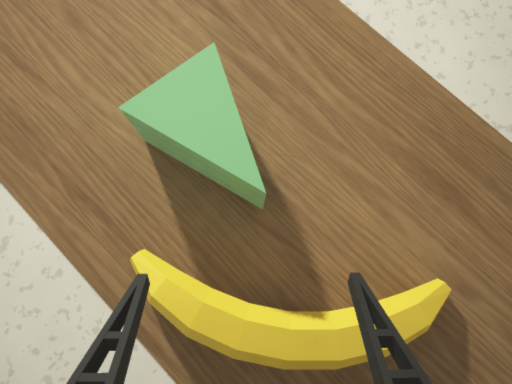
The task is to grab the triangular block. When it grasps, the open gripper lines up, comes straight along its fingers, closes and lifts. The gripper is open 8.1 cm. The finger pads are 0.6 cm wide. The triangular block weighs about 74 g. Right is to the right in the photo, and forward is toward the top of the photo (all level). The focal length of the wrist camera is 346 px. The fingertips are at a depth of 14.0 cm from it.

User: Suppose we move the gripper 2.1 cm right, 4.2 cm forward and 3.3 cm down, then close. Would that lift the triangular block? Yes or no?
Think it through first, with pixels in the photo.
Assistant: Open fingertips: [211, 195] and [365, 195]
Their height above the table: 1.0 cm
Way in: clear.
The fingers overlap it by 1.0 cm from their tips.
They only catch its edge, so the first finger pushes it aside.
Answer: No

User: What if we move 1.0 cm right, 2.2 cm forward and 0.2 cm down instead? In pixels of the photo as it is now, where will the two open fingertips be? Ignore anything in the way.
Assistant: [178, 224] and [368, 224]

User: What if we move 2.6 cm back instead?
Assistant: [144, 347] and [352, 345]

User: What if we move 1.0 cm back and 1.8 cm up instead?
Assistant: [132, 310] and [364, 308]

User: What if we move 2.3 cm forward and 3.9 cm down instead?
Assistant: [172, 231] and [325, 231]

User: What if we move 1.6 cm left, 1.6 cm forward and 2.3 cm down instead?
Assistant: [131, 243] and [301, 242]

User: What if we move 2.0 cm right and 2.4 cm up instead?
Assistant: [187, 280] and [425, 278]

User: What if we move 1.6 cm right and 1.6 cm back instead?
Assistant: [187, 320] and [391, 318]
